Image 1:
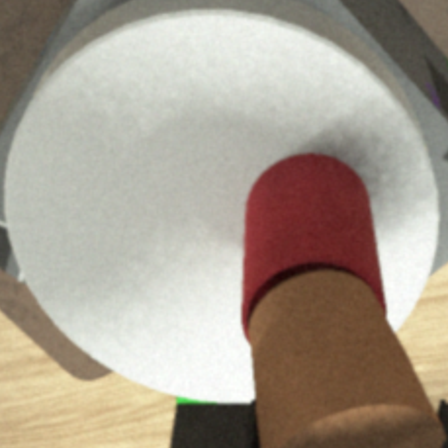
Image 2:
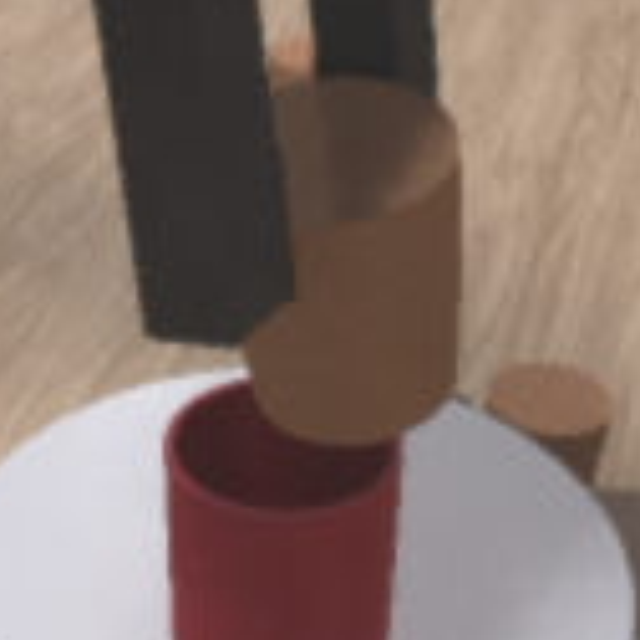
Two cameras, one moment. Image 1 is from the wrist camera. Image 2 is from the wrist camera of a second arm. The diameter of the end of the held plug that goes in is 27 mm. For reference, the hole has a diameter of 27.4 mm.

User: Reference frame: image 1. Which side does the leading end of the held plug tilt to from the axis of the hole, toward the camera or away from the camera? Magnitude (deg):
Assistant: 5° toward
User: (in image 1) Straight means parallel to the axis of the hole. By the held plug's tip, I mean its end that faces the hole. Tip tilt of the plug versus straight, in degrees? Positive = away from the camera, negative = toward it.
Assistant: -5°
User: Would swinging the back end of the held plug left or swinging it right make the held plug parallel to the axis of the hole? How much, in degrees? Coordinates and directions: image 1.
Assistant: 10° left
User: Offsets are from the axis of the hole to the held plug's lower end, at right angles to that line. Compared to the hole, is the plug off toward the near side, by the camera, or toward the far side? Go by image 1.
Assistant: Toward the near side, 9.0 mm.
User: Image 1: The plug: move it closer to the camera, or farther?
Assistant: Farther
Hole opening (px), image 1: [313, 320]
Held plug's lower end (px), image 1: [313, 325]
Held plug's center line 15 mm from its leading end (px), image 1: [332, 386]
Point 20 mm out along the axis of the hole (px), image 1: [317, 390]
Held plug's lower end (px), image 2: [355, 375]
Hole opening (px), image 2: [283, 441]
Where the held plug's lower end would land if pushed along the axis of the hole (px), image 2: [351, 460]
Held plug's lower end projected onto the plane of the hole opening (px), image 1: [311, 283]
